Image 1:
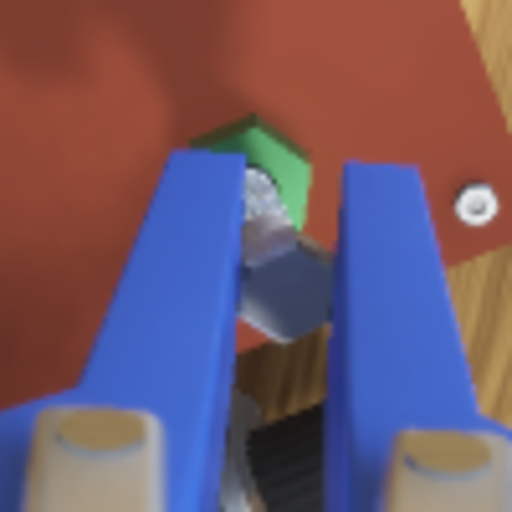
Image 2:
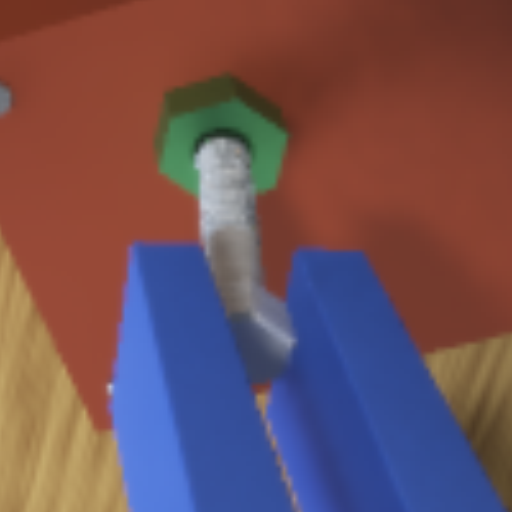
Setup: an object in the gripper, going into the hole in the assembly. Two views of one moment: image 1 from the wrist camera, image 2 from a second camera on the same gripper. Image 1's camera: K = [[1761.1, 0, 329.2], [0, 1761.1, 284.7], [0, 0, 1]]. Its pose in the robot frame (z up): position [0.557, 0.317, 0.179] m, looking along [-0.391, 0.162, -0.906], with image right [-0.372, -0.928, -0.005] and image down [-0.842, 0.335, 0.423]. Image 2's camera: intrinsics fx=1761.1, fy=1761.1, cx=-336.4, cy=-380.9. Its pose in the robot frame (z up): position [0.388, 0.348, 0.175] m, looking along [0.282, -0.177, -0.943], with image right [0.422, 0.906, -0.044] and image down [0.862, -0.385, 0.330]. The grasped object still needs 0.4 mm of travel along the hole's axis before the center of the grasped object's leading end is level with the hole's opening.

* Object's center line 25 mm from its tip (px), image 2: (242, 352)
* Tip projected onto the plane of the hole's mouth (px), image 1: (247, 191)

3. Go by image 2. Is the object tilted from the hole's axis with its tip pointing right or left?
Right
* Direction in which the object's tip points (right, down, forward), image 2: [0.22, -0.38, 0.90]
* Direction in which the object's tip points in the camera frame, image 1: [-0.18, -0.37, 0.91]
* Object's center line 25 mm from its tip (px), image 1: (290, 293)
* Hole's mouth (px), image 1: (247, 193)
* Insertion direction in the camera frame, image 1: [-0.08, -0.39, 0.92]
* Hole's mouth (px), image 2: (223, 153)
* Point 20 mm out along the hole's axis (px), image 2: (261, 302)
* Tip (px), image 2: (223, 157)
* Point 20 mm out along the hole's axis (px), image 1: (256, 277)
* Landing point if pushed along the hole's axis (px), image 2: (223, 154)
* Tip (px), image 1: (247, 193)
